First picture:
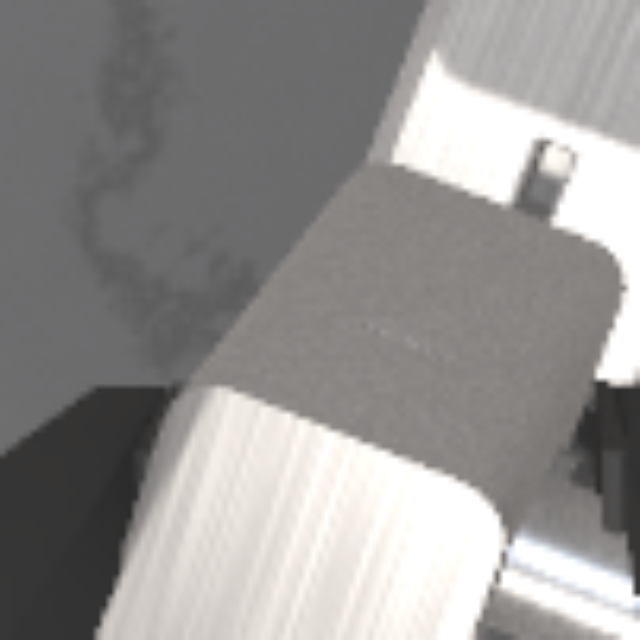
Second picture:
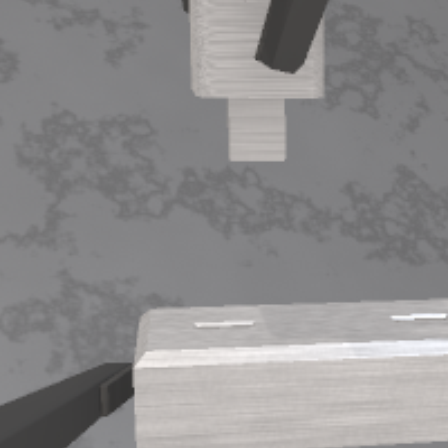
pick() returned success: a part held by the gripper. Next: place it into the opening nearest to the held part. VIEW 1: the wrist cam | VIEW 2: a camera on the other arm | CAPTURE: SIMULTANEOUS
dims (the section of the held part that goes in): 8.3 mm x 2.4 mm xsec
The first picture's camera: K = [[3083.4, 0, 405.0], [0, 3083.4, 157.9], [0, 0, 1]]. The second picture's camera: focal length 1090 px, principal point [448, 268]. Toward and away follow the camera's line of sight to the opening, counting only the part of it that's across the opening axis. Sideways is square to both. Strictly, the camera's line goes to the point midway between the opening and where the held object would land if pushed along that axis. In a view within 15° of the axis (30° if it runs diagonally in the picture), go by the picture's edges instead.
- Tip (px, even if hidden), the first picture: [487, 272]
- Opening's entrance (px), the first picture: [535, 200]
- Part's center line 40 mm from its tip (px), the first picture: [318, 552]
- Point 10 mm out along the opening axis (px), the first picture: [505, 249]
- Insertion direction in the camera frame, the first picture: [0.24, -0.32, 0.91]
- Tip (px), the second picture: [256, 160]
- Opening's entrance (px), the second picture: [224, 325]
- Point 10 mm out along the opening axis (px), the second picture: [223, 263]
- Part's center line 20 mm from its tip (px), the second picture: [255, 25]
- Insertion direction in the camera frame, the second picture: [-0.03, 0.97, 0.24]
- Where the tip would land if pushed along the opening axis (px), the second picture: [258, 324]
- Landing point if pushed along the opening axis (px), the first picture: [567, 140]

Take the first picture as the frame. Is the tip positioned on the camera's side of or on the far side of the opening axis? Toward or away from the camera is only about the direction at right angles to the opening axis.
Camera's side

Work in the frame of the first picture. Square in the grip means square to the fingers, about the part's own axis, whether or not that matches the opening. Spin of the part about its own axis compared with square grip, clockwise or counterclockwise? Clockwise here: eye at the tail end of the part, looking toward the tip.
Clockwise

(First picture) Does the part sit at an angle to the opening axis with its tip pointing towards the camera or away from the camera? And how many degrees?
0°

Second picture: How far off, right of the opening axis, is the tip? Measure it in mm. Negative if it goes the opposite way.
5.2

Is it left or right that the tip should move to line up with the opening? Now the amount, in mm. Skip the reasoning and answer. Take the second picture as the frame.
Left, 5.2 mm
